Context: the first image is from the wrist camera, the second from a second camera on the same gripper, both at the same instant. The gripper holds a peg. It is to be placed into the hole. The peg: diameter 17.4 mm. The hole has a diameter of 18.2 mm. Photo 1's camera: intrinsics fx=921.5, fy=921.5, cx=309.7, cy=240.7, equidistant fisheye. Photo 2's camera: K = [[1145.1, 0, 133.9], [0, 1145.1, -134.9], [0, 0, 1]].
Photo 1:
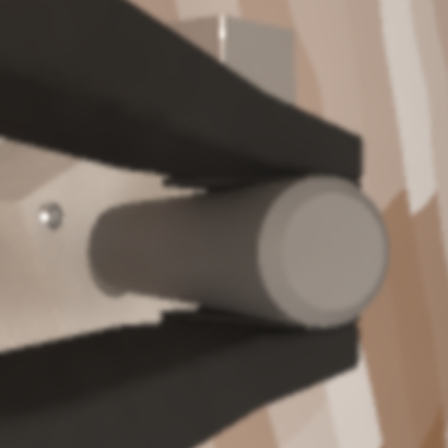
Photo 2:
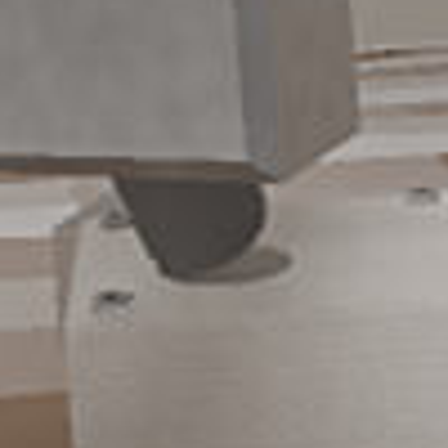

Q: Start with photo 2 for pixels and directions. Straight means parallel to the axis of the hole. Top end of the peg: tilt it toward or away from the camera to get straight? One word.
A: away
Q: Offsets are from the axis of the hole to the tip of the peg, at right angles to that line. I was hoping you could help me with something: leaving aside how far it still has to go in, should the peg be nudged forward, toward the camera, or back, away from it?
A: back
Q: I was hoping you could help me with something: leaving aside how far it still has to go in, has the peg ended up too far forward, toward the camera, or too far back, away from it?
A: forward
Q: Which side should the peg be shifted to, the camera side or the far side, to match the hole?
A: The far side, 2 mm.
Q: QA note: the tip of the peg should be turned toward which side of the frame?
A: Left
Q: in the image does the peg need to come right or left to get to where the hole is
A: right
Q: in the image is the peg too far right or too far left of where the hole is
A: too far left
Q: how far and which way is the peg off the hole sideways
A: 2 mm left
